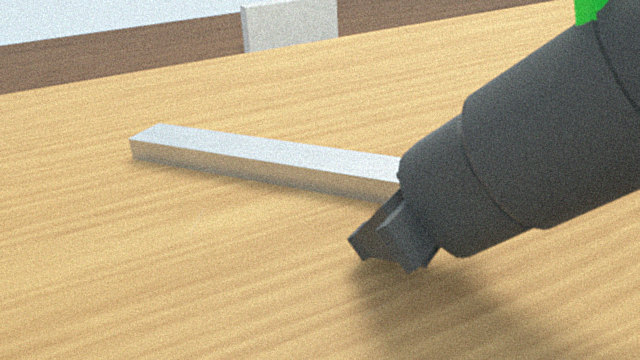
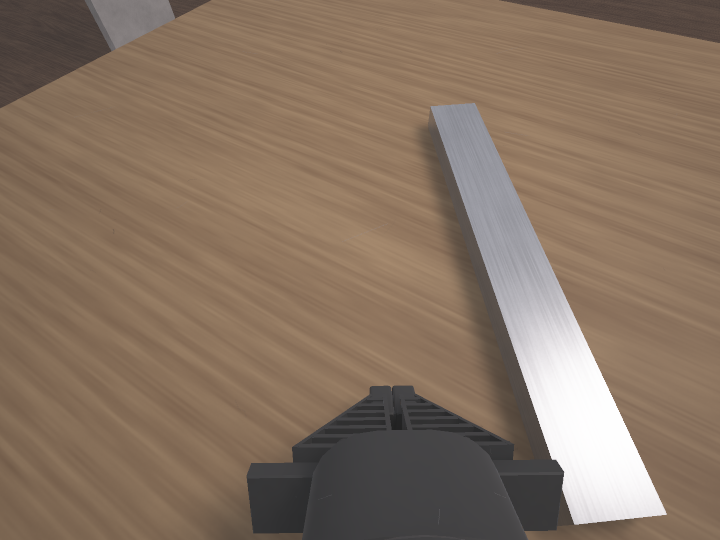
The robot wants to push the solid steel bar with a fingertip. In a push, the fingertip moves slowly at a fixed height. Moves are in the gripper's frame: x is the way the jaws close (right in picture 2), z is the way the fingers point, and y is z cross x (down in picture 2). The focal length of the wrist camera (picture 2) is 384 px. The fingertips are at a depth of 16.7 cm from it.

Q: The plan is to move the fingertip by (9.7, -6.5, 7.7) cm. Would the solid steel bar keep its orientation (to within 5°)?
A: No.
